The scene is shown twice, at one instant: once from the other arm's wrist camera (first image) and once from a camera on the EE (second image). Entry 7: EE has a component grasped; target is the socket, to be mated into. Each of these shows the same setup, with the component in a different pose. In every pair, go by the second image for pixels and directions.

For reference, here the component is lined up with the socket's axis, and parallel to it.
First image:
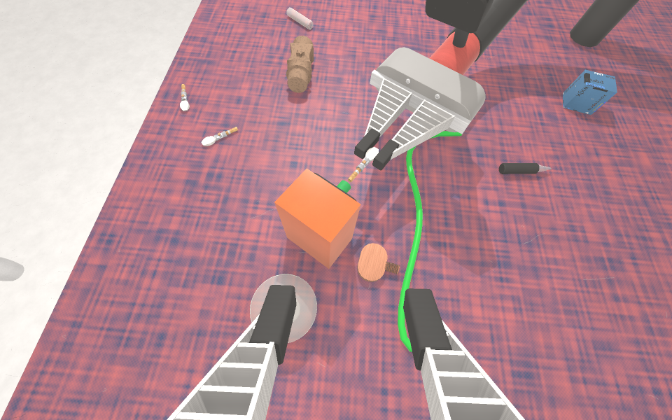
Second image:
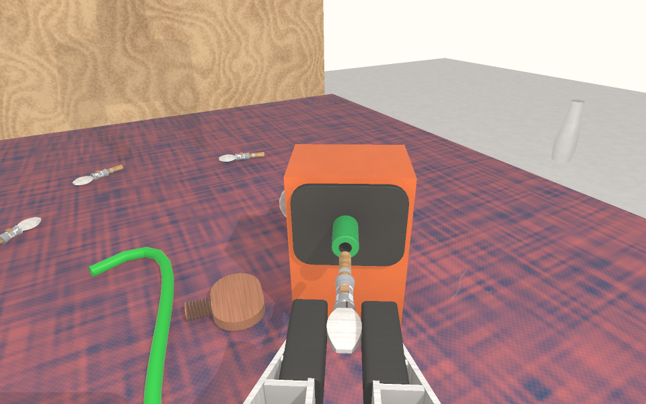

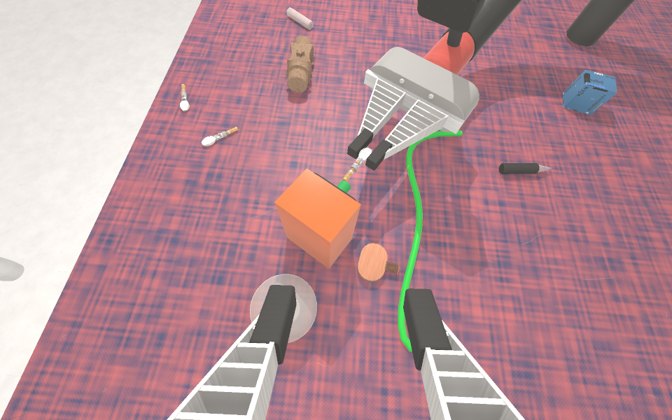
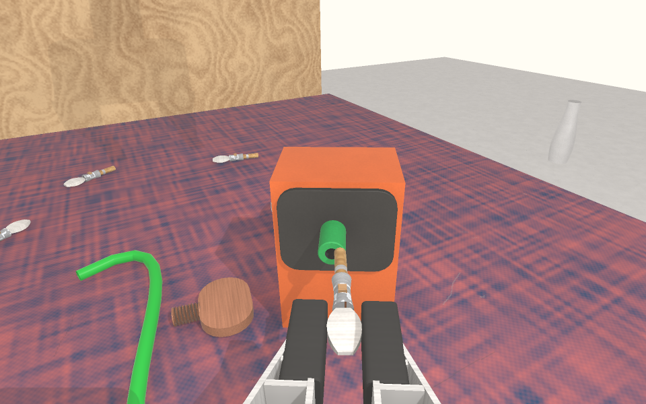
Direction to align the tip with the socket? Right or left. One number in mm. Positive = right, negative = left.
-3.1
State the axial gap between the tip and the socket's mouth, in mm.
1.2

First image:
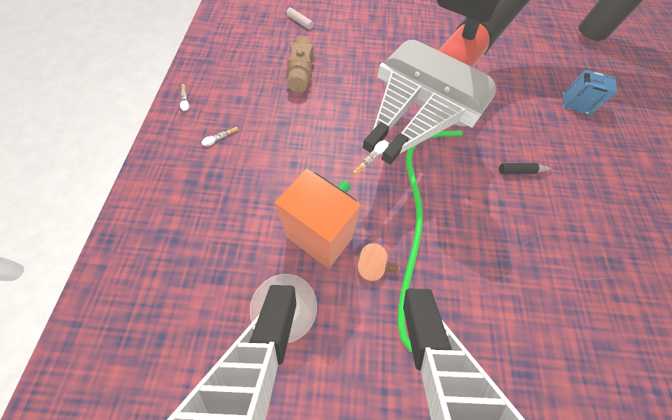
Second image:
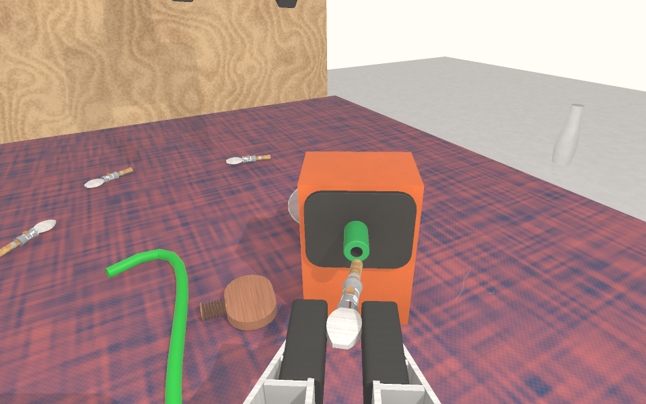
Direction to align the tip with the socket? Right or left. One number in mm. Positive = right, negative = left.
-0.1
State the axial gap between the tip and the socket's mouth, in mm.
12.0

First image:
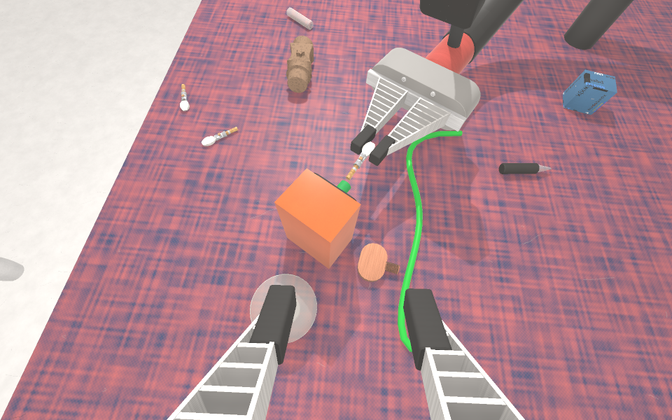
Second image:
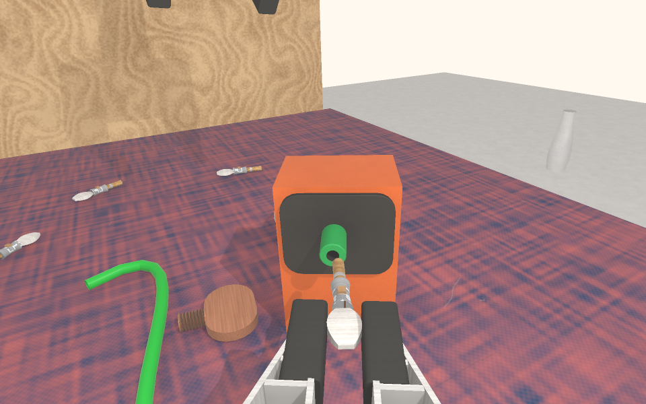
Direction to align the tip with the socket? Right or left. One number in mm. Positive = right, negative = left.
-2.2
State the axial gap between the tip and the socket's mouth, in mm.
5.6
